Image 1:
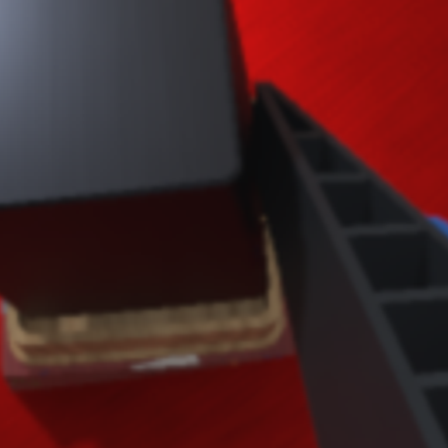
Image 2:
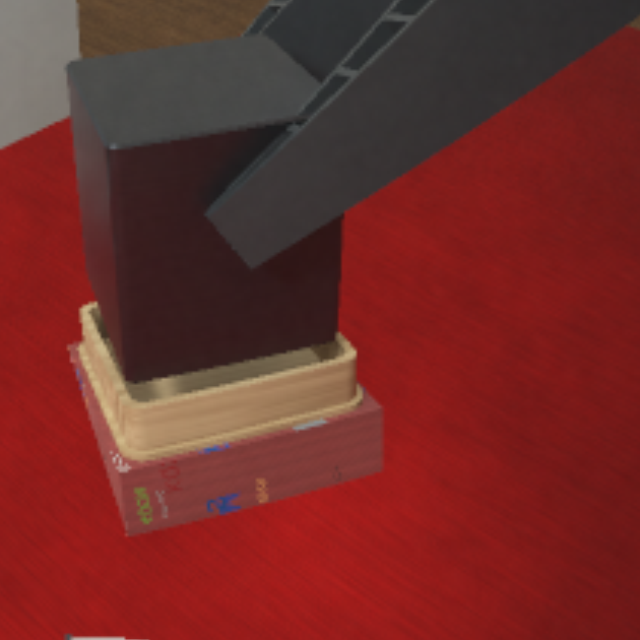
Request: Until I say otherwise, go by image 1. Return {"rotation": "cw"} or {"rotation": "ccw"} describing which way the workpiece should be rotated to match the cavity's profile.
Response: {"rotation": "ccw"}

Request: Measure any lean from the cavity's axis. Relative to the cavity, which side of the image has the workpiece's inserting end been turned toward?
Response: Right

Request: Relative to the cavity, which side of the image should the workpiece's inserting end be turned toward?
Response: Left
